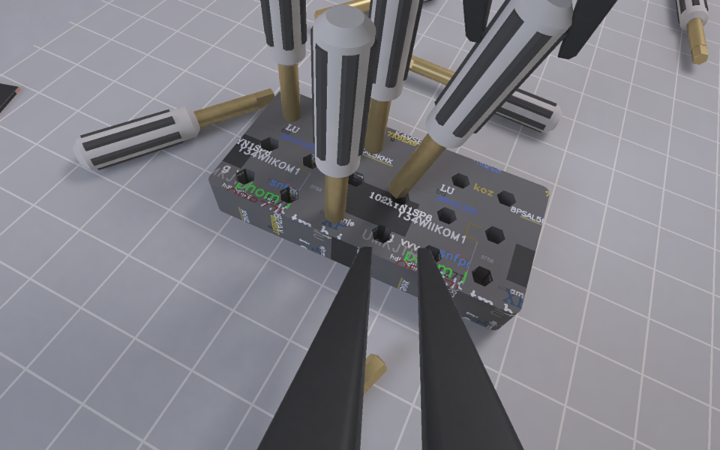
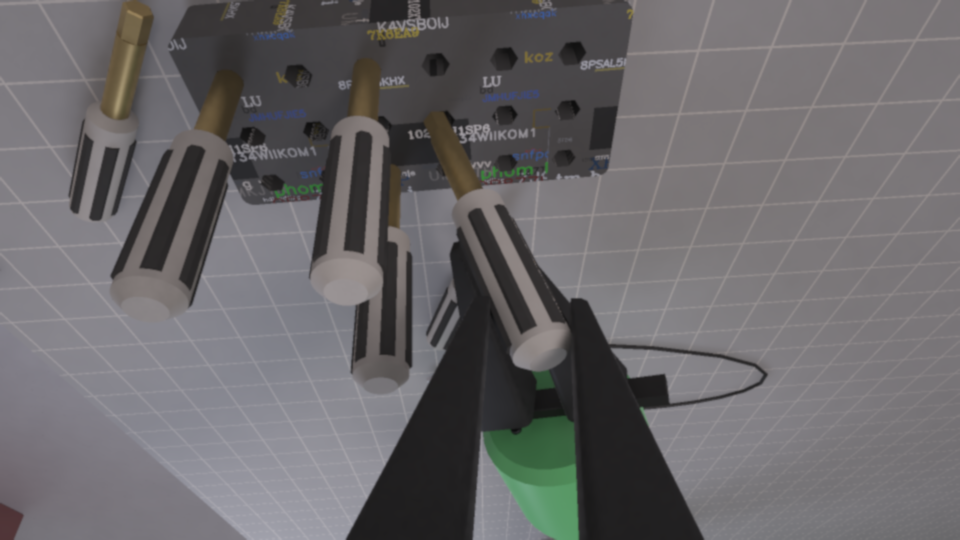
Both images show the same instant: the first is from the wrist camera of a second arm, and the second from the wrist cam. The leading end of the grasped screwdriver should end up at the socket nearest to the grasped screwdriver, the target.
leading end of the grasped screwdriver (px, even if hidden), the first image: [397, 190]
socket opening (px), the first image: [400, 196]
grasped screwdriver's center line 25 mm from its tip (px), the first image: [422, 159]
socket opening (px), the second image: [442, 120]
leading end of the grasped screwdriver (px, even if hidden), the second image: [435, 120]
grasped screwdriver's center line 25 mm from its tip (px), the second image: [457, 167]
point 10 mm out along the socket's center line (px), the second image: [443, 139]
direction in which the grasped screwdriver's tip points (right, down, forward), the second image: [-0.32, -0.73, 0.60]
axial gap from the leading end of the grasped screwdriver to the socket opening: 1 mm
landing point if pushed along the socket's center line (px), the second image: [434, 117]
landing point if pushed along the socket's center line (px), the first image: [396, 192]
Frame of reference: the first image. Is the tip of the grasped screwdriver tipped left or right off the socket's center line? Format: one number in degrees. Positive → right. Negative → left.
-14
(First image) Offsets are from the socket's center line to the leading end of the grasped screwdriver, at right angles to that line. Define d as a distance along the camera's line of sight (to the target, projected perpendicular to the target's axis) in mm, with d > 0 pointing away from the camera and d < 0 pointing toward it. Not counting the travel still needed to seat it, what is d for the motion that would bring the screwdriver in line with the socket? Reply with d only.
-2
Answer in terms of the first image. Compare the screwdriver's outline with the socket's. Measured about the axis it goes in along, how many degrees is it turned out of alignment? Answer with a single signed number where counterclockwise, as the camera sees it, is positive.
-14 degrees
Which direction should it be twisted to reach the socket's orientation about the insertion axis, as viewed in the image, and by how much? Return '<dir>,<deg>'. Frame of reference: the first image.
counterclockwise,14
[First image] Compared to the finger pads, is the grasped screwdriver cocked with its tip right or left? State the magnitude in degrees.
23 deg left
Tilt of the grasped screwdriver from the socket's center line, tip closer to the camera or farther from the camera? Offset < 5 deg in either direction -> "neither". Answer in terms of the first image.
neither
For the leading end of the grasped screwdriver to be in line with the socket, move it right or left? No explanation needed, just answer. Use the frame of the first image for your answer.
right
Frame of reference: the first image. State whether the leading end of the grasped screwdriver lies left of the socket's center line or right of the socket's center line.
left
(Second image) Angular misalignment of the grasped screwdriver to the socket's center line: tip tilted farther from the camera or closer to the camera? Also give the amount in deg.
0 deg
